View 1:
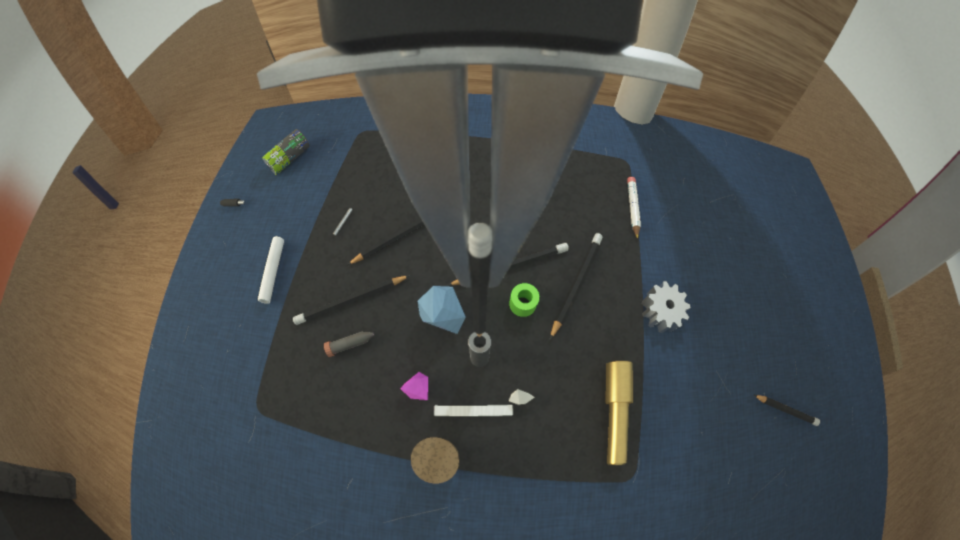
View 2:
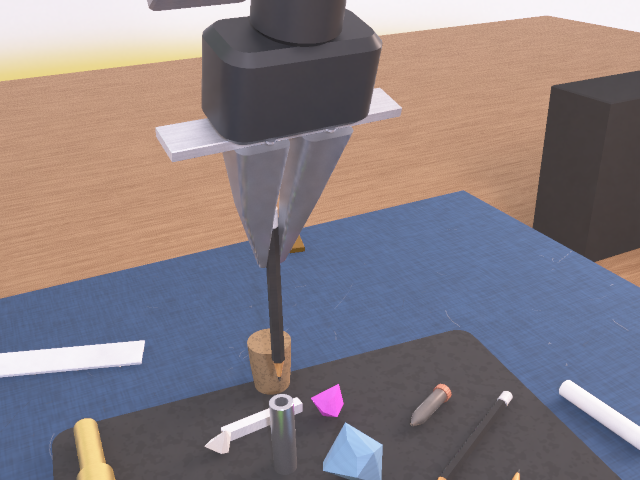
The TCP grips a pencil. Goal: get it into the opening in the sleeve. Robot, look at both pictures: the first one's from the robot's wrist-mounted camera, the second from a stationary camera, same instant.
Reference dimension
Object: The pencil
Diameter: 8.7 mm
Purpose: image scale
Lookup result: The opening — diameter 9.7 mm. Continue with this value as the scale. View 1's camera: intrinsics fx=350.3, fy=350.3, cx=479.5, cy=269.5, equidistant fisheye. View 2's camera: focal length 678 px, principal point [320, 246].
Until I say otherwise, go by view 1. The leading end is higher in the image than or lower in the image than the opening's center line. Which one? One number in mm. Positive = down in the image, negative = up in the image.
1
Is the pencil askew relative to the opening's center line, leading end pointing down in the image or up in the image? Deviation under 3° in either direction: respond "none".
none
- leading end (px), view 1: [479, 336]
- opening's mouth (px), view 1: [479, 341]
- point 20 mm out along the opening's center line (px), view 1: [479, 334]
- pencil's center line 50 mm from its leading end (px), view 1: [479, 310]
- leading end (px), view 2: [279, 381]
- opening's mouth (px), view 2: [281, 401]
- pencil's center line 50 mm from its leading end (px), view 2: [276, 319]
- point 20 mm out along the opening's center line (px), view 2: [279, 378]
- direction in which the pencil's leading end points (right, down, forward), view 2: [0.01, 0.88, 0.48]
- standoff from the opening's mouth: 17 mm
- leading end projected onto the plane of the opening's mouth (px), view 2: [280, 400]
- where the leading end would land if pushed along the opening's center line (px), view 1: [479, 342]
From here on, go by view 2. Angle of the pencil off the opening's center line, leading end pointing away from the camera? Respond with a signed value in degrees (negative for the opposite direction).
1.5
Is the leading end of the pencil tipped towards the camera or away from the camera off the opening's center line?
away
